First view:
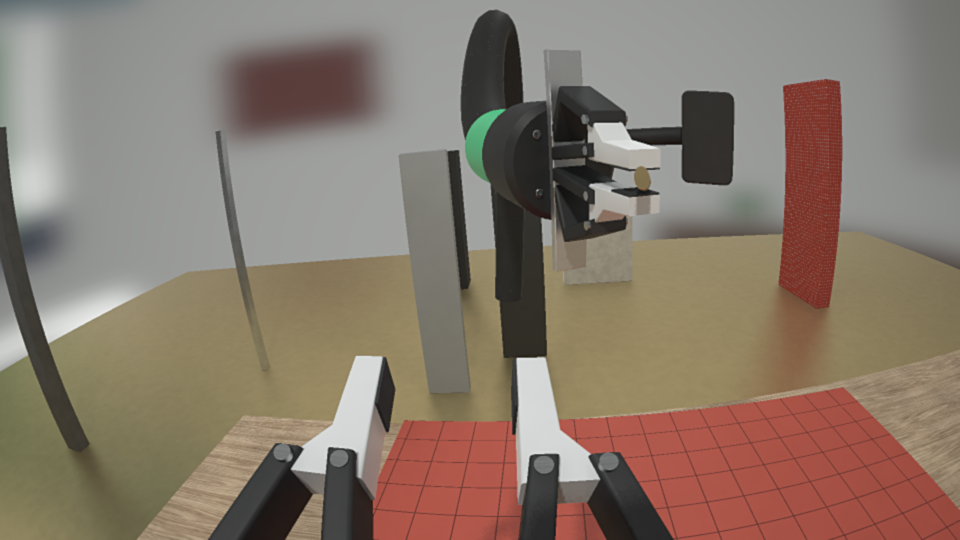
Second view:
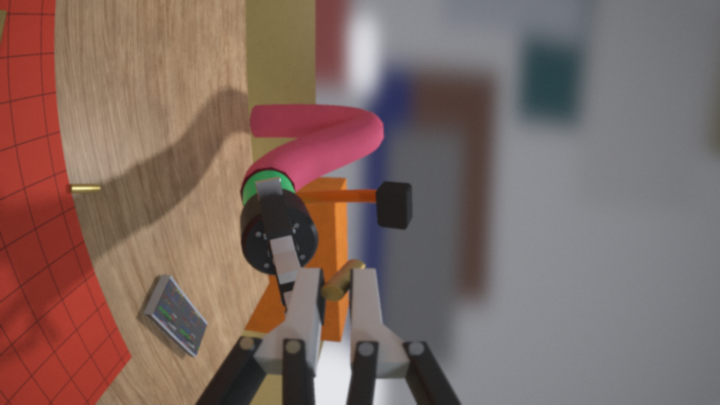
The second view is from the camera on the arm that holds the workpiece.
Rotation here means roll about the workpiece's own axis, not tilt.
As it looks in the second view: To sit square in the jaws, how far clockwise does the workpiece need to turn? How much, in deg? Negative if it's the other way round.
-6.4
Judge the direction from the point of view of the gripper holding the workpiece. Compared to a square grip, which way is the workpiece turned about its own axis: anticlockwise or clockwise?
clockwise
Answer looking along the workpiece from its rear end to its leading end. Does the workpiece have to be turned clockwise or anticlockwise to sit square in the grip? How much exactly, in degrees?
6.4° anticlockwise
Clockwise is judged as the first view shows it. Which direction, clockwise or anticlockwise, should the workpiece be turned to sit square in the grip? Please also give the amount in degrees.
6.4° clockwise
